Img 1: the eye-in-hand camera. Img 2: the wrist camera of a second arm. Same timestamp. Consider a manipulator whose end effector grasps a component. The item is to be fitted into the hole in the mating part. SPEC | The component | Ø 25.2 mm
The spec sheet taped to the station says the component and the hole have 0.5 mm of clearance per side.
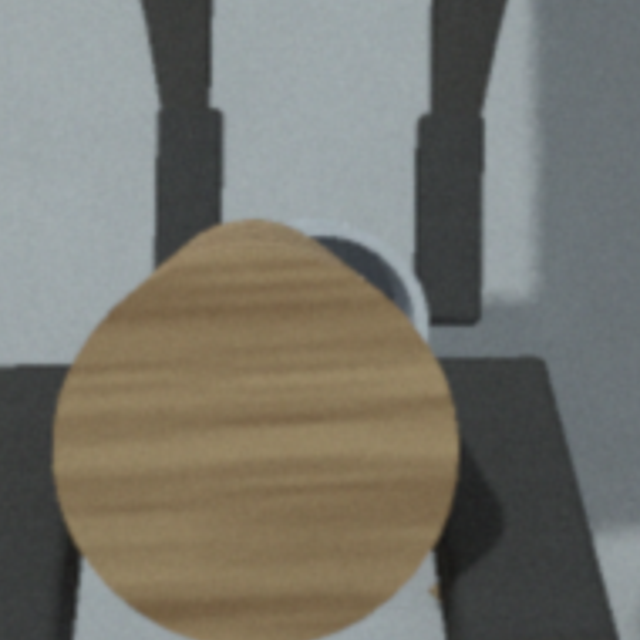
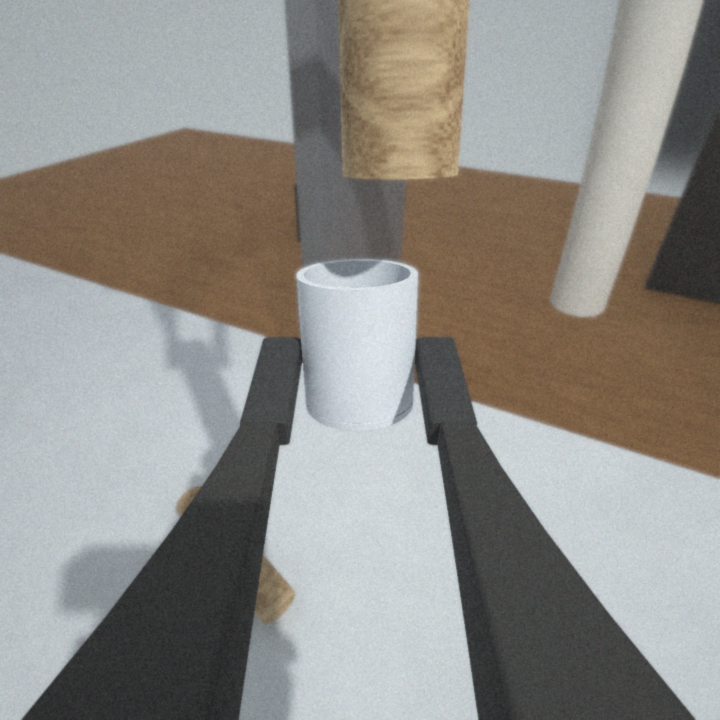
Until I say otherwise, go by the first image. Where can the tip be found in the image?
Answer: [253, 320]
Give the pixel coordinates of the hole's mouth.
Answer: [322, 329]
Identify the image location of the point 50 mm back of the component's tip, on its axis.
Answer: [254, 361]
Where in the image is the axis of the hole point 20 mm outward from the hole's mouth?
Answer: [329, 343]
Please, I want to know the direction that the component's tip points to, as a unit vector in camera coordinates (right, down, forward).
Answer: [-0.03, -0.18, 0.98]
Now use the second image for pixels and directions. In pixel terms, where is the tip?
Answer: [399, 174]
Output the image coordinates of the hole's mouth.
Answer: [357, 272]
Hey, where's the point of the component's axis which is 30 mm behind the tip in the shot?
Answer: [403, 8]
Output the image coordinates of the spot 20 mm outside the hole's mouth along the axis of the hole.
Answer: [355, 186]
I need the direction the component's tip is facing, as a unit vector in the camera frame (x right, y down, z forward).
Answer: [0.02, 0.90, 0.43]
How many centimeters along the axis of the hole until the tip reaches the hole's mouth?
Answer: 2.24 cm
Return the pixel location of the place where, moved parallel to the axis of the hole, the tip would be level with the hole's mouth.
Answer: [398, 275]
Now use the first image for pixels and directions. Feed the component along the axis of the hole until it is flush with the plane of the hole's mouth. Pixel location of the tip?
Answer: [253, 307]
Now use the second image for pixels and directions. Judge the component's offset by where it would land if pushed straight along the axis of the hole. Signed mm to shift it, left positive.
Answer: 9.9 mm
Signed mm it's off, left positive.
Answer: -9.9 mm
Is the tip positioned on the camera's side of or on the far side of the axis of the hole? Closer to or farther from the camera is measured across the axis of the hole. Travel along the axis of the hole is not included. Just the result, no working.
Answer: Camera's side
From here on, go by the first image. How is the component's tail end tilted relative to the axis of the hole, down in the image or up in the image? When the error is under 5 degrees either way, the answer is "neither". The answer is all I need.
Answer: neither
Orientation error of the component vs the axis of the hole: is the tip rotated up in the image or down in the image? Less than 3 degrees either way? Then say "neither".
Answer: neither
